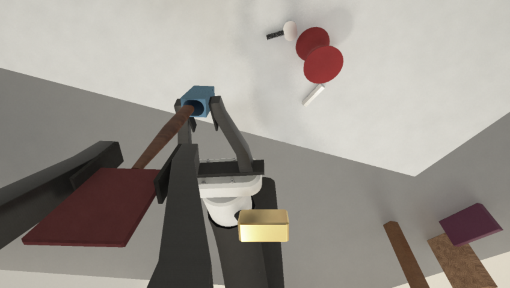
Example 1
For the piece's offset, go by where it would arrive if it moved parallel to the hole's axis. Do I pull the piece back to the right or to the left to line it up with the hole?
right

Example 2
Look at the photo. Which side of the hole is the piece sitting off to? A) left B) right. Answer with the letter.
A

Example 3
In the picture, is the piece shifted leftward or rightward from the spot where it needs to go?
It's shifted leftward.
